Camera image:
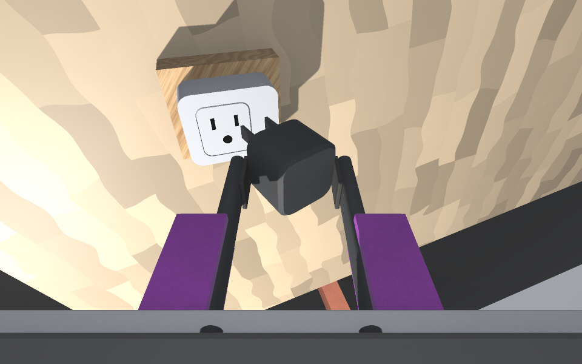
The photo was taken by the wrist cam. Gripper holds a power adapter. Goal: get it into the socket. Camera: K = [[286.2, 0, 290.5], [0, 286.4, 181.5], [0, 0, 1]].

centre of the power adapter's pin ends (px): x=255, y=136
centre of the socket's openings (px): x=226, y=130
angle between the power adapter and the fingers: 37.1°
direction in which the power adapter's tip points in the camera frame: [-0.60, -0.54, 0.59]
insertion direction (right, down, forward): [-0.30, -0.63, 0.71]
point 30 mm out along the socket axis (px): x=235, y=161
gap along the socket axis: 28.0 mm
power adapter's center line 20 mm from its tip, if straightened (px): x=265, y=160
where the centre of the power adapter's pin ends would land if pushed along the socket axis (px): x=243, y=109
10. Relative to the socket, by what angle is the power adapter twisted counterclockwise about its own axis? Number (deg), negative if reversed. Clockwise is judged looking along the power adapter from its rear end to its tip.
0.0
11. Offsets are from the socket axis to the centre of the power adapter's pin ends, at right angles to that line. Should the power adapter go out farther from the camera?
Yes
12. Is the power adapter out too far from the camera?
No
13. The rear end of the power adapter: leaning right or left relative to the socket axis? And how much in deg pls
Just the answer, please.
18.9° right
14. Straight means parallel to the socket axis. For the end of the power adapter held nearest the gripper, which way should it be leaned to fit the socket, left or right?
left
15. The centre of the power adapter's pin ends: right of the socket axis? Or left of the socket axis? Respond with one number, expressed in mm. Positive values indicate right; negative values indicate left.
12.9
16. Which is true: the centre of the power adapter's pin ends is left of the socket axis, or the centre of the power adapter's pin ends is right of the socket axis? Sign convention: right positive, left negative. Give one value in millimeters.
12.9
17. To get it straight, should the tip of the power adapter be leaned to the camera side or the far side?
Lean it 4.4° to the far side.
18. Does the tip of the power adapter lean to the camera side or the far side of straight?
It leans to the camera side, by 4.4°.
